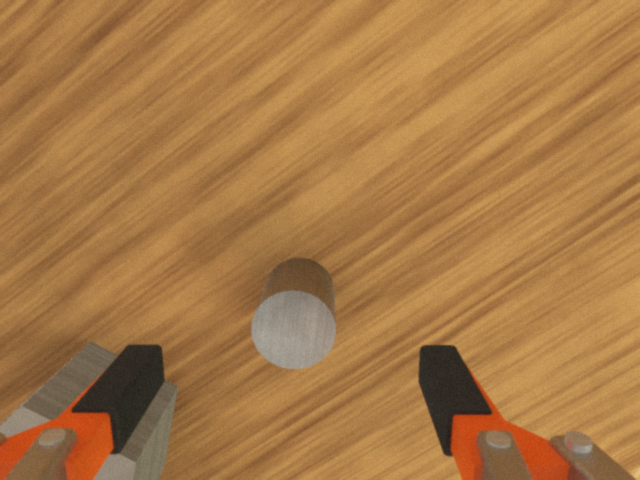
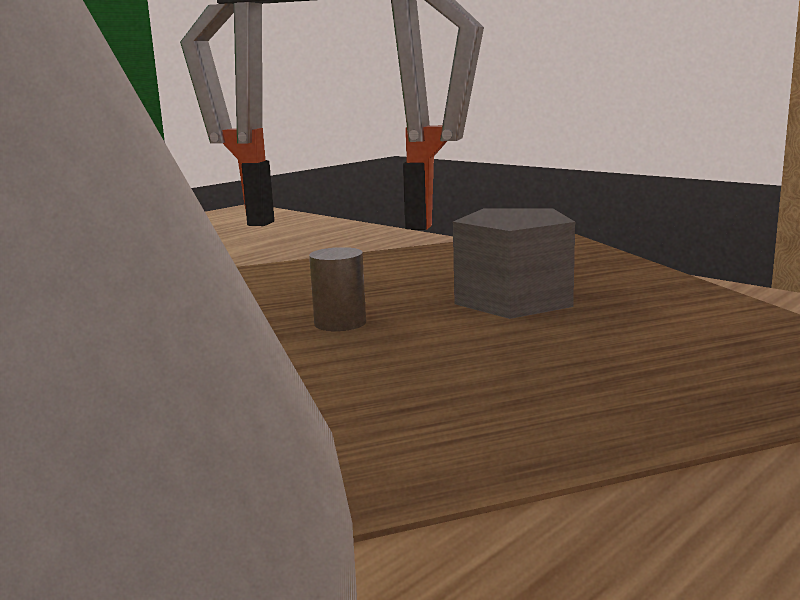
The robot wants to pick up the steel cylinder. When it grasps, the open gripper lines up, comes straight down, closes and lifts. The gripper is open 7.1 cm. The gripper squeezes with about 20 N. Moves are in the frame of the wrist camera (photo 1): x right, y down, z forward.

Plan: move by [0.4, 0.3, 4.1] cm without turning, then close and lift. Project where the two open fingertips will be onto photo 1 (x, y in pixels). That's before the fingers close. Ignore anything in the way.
[211, 343] and [407, 343]

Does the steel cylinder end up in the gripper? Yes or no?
No
